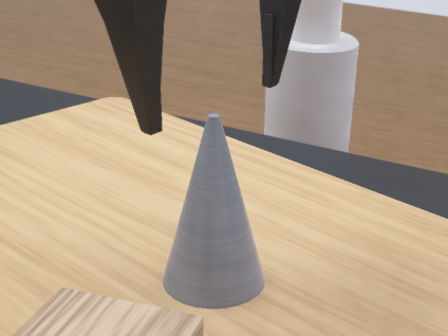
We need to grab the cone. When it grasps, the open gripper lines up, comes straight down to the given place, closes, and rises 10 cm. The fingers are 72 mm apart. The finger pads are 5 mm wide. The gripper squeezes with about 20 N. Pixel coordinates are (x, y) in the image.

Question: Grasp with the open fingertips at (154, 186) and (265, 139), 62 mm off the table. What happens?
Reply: It's held firmly, and lifts cleanly.
